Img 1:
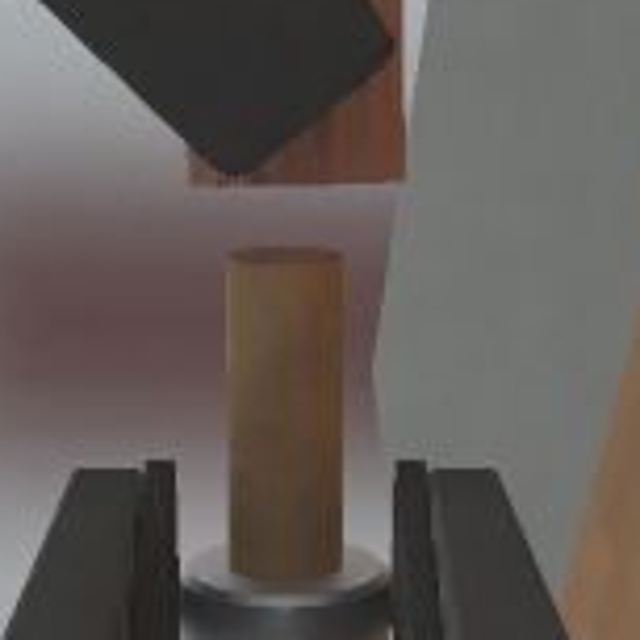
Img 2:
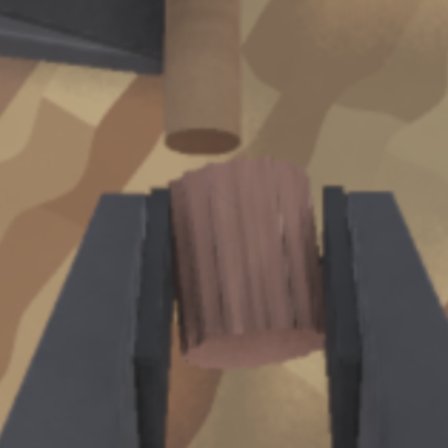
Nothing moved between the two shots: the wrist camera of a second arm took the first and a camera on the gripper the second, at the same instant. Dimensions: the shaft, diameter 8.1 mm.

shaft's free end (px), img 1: (285, 255)
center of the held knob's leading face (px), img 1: (296, 184)
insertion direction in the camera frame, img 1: [0.00, 0.96, 0.27]
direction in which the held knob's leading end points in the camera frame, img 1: [0.02, 0.99, 0.16]
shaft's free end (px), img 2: (202, 142)
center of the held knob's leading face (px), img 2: (236, 185)
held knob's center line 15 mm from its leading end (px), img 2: (253, 324)
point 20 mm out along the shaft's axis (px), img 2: (201, 330)
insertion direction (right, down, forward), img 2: [-0.01, -0.95, 0.30]
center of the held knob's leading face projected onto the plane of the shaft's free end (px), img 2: (236, 145)
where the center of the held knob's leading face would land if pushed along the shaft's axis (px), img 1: (296, 247)
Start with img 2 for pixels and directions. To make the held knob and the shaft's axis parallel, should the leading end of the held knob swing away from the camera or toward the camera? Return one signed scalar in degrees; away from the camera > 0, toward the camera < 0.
-1
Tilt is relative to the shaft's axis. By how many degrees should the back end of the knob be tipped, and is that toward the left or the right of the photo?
7°, toward the left.
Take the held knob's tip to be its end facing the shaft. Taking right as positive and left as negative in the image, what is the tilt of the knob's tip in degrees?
-7°
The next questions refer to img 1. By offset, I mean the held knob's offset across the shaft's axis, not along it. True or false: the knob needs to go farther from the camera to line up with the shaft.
False
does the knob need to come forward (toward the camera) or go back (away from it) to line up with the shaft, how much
forward, 3.5 mm
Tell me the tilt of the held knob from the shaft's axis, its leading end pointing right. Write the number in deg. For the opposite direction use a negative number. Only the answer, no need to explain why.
+1
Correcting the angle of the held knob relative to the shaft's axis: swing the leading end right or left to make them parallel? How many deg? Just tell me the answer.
left, 1°
